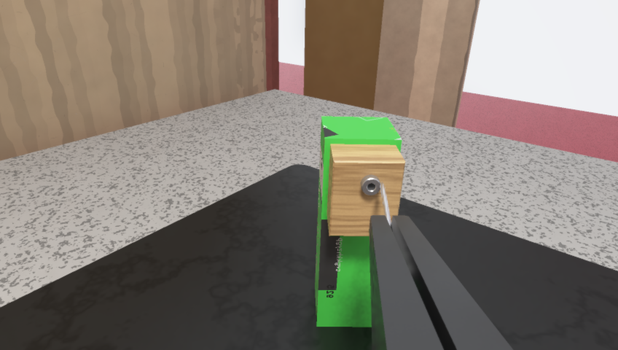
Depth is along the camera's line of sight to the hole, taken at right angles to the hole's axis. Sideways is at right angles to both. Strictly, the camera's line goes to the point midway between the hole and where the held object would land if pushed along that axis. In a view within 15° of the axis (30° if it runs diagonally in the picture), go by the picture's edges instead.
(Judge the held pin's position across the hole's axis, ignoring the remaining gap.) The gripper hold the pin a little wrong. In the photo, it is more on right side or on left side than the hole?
Right side
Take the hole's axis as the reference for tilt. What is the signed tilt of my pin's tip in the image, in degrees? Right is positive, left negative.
8°
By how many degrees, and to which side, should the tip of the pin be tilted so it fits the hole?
8° to the left
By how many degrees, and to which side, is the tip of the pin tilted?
8° to the right
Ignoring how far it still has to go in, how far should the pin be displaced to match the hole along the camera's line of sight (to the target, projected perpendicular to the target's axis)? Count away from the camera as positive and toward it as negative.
+2.3 mm
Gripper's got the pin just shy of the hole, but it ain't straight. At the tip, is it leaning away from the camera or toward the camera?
Toward
